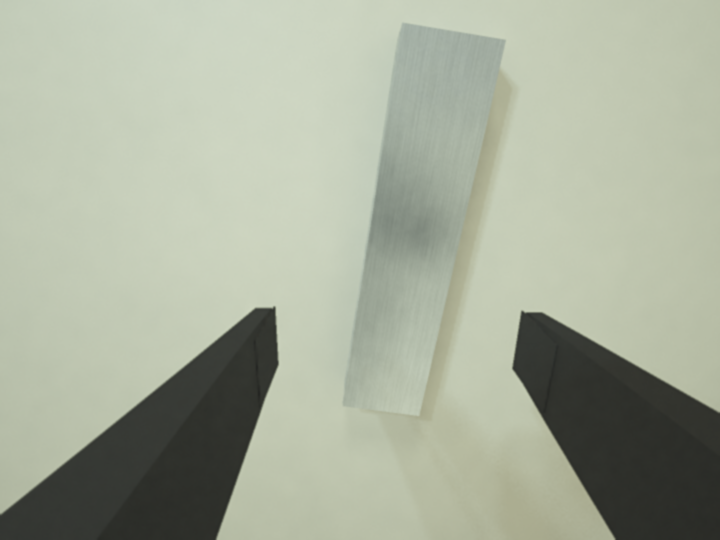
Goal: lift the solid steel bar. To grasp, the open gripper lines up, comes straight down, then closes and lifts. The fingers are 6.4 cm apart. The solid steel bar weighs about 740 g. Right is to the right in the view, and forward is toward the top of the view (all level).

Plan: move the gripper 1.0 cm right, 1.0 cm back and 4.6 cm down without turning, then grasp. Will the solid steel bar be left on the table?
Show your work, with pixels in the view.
Open fingertips: (330, 304) and (491, 306)
Their height above the table: 2.3 cm
Way in: clear.
Between the pads: nothing. They close 0.6 cm short of it.
Answer: Yes

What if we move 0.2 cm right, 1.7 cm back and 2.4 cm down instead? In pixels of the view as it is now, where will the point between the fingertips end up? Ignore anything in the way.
(393, 350)

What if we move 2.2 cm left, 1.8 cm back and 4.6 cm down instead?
(329, 324)

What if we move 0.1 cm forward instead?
(396, 333)

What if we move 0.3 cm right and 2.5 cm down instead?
(399, 302)
